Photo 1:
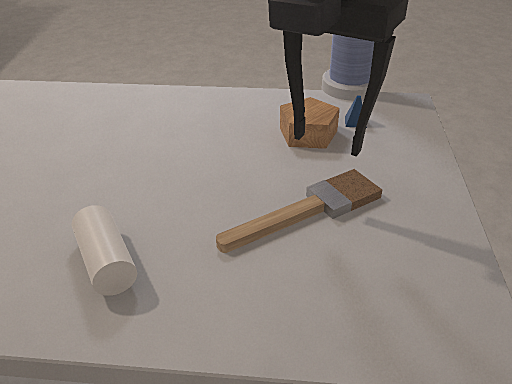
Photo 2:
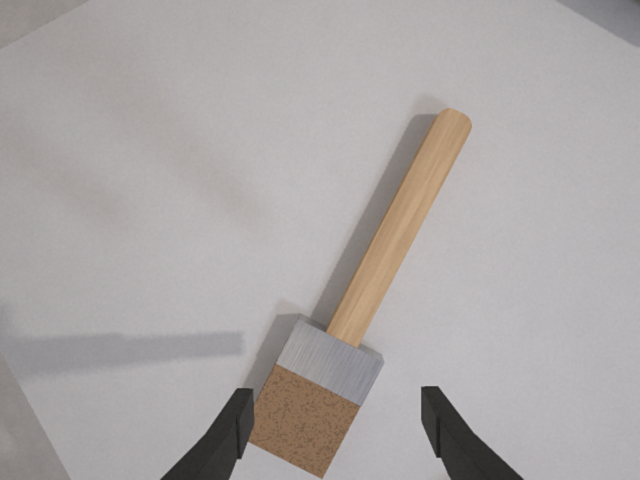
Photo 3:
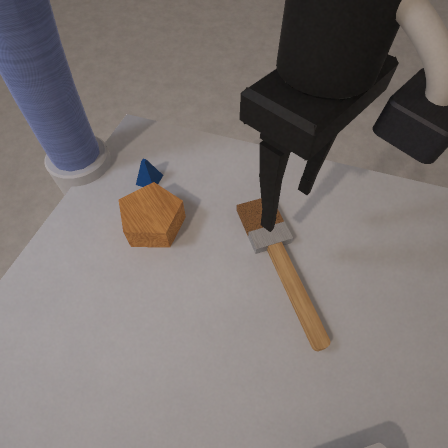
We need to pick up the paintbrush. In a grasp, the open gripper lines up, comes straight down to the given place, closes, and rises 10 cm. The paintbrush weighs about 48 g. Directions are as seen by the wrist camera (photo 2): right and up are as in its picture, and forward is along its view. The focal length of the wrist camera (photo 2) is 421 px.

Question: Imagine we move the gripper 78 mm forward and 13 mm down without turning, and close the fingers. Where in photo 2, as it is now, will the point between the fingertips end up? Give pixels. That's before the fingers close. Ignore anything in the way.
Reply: [330, 371]

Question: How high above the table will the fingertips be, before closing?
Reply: 8 mm

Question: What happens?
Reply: A finger hits the paintbrush on the way in.
